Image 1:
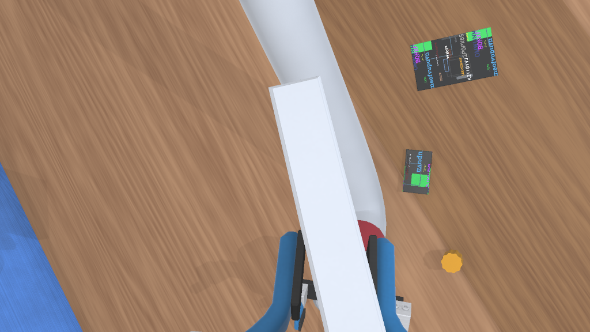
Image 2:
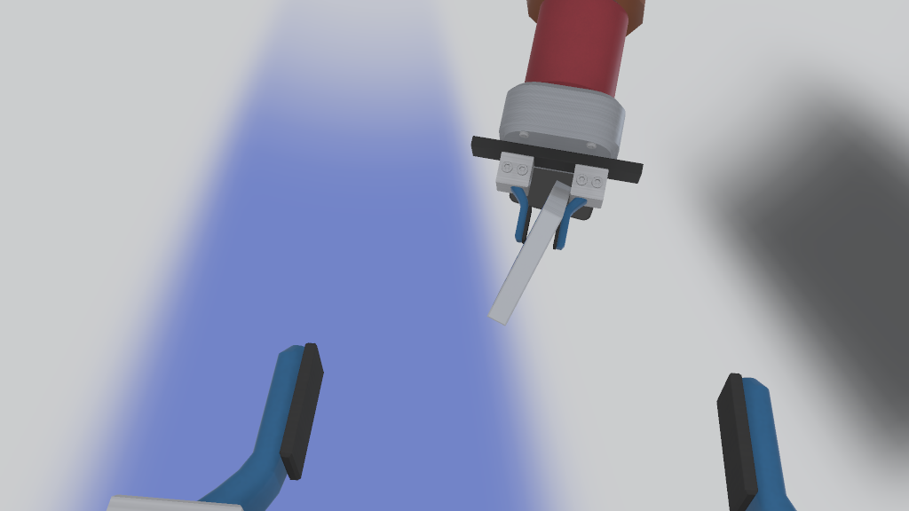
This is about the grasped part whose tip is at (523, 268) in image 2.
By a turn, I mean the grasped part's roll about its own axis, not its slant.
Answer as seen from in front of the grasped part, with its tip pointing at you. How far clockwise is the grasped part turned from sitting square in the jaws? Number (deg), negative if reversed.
17

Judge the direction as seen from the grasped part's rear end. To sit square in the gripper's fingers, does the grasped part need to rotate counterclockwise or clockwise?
clockwise

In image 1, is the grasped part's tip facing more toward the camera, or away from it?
away

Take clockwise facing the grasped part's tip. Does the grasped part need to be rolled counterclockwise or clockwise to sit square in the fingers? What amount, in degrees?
17° counterclockwise

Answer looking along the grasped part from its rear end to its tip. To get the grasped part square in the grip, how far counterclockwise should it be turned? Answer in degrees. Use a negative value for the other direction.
-17
